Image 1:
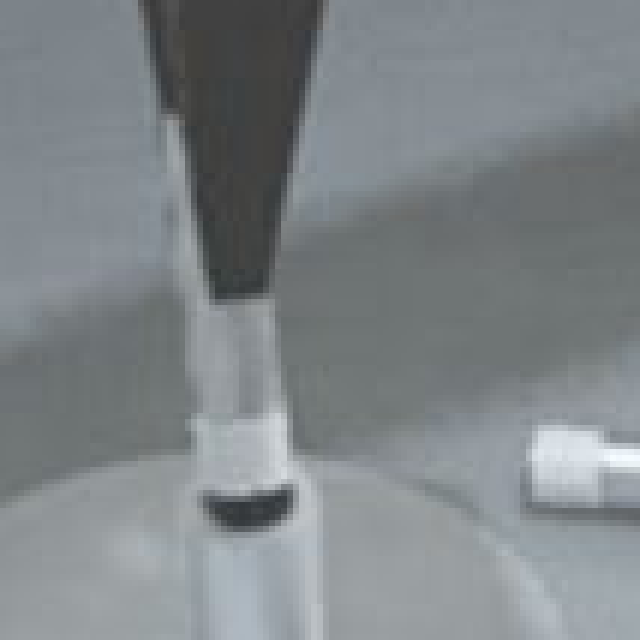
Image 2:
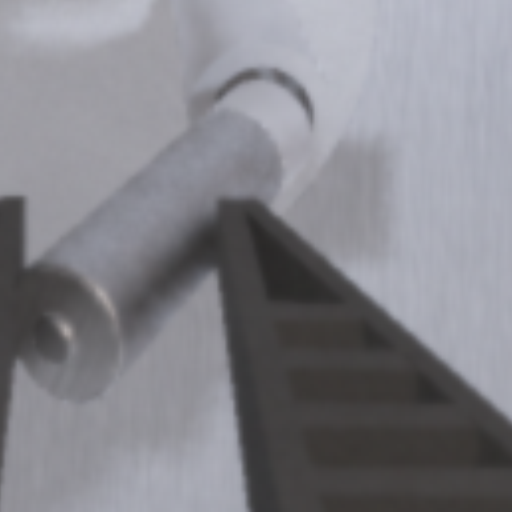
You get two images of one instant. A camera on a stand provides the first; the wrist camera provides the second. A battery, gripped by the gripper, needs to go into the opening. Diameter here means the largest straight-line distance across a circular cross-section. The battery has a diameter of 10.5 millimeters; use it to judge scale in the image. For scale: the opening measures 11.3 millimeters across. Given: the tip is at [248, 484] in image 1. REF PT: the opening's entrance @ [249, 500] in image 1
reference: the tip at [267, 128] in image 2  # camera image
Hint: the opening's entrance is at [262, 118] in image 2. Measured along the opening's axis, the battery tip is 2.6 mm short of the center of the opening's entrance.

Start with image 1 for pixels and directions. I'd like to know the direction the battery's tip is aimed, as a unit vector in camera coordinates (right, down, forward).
[0.12, 0.95, 0.29]
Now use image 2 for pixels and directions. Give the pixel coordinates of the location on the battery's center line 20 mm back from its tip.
[190, 205]
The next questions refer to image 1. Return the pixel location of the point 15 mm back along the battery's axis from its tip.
[232, 359]
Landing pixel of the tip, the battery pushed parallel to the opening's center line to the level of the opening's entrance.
[249, 501]
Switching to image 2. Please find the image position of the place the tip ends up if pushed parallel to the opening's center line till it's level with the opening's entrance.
[264, 118]
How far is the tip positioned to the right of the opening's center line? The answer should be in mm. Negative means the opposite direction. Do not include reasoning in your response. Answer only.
+0.2
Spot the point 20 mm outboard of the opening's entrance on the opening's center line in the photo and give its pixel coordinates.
[287, 203]
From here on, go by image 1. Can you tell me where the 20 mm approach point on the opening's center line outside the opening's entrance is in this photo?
[243, 368]
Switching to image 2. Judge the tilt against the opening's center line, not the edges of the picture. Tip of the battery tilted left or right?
Right
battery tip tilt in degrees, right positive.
27
